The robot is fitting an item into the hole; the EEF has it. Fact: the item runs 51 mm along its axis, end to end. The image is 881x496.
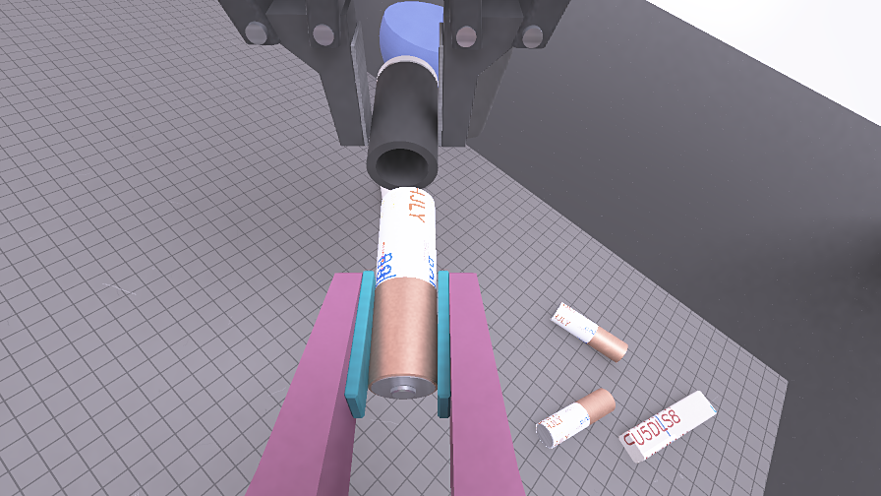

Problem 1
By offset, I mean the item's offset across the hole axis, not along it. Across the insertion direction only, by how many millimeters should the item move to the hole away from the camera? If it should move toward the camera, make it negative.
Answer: -1.9 mm

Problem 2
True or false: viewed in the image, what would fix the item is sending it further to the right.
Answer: False

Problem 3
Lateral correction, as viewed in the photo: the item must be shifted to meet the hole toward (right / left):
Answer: Left

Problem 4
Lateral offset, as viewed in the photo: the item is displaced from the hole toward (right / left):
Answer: Right

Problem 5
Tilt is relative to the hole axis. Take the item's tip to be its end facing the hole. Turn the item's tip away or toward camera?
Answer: toward

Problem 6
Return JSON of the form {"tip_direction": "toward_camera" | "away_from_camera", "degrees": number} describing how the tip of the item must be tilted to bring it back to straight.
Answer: {"tip_direction": "toward_camera", "degrees": 3}
